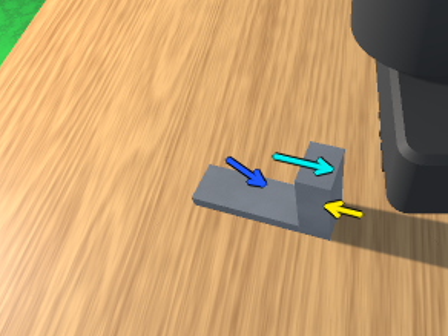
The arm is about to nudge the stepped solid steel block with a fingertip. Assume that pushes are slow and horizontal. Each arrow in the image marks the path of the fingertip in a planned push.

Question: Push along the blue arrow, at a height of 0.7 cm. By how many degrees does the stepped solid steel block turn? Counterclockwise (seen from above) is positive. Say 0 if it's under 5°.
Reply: 12
